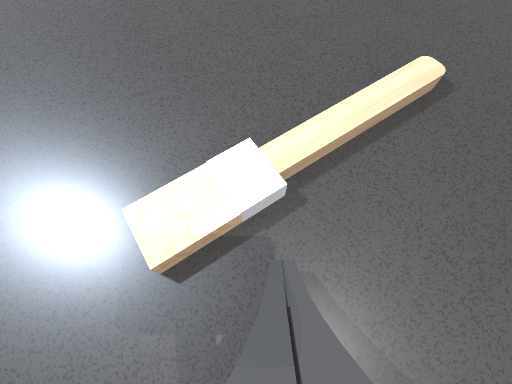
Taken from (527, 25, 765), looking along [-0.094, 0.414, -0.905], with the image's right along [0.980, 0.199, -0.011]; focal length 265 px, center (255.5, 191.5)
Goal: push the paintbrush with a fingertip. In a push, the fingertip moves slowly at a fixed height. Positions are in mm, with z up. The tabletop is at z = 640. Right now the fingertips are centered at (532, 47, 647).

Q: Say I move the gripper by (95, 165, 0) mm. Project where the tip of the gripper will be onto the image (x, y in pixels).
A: (464, 43)

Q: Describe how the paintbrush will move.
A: It slides along with almost no turn.

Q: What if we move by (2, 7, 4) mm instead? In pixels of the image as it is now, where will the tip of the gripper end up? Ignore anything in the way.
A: (289, 249)

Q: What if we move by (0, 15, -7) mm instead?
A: (285, 237)
